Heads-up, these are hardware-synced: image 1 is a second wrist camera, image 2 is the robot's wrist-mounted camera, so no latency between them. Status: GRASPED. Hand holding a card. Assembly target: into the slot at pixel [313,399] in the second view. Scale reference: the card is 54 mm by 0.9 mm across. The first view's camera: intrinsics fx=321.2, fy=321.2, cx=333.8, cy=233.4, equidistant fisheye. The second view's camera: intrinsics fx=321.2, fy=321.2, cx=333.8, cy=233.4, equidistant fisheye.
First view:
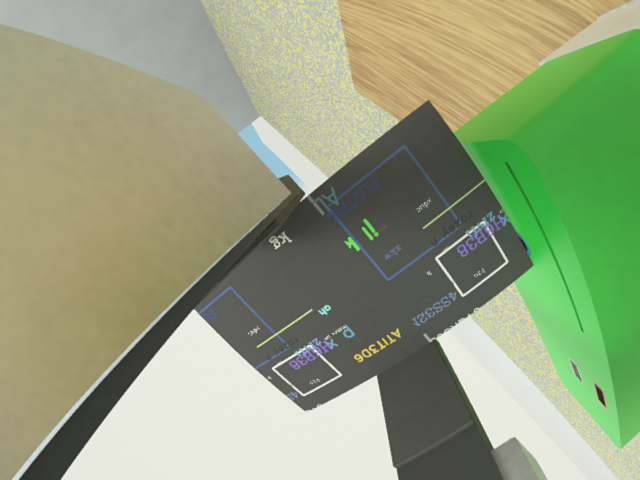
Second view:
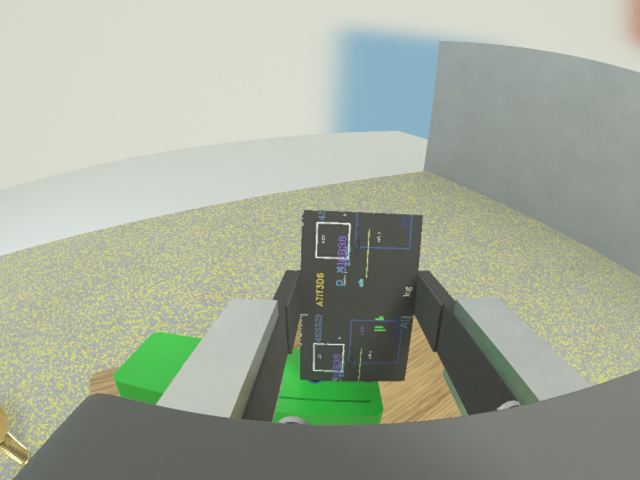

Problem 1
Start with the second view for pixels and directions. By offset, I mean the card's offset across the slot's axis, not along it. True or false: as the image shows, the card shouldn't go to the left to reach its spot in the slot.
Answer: False

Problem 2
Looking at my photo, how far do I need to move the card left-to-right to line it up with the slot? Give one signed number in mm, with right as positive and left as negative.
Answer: -18 mm

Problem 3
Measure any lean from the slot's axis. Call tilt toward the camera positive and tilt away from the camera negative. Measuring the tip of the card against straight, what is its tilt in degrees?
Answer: +4°

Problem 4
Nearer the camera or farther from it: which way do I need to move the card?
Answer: Nearer the camera.

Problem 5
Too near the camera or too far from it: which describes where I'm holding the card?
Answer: Too far from it.
